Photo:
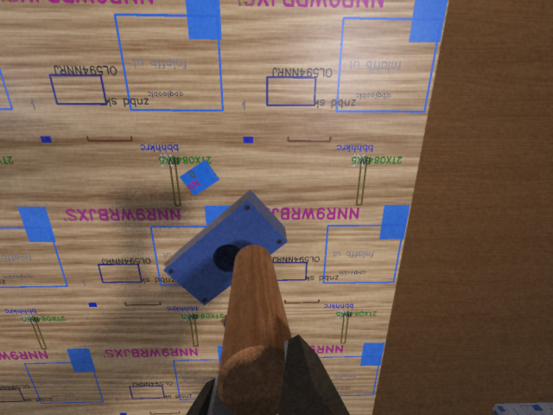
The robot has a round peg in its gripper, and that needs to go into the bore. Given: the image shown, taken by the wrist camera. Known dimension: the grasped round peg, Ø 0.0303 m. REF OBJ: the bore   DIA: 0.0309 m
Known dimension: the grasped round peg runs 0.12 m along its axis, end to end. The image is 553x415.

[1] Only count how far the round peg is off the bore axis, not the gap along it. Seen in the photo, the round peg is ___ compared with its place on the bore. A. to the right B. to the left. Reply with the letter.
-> A
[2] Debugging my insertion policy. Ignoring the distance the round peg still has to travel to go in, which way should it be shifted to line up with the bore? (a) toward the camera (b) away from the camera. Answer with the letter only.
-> b
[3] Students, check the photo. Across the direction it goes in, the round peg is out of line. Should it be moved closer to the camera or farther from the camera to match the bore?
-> Farther
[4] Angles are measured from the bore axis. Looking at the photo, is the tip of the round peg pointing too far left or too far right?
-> It's pointing too far left.
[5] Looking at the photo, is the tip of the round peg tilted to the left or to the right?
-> To the left.
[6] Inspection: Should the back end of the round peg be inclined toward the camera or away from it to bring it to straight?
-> The back end should be inclined 10° away from the camera.
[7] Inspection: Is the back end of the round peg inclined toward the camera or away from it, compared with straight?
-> The back end is inclined 10° toward the camera.
